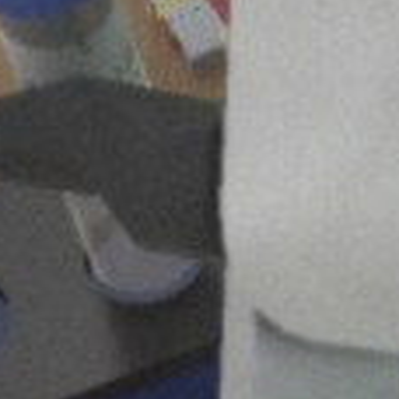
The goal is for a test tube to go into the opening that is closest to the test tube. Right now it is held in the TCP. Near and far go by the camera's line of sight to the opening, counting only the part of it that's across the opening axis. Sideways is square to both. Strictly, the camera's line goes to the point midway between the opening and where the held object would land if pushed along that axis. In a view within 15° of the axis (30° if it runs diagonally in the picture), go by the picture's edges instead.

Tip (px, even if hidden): (145, 249)
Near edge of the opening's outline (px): (163, 298)
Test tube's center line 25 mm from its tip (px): (111, 157)
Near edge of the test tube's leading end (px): (159, 288)
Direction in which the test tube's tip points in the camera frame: [0.03, 0.51, 0.86]
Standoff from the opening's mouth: 3.2 mm
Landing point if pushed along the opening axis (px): (149, 260)
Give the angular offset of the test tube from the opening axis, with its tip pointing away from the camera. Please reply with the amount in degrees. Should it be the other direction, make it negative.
0
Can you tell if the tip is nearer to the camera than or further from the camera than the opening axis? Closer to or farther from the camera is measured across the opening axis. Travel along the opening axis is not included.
Nearer
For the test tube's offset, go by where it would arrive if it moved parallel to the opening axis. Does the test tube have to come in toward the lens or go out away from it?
out
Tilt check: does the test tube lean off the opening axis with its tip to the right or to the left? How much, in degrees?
0°
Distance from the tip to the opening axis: 2.1 mm
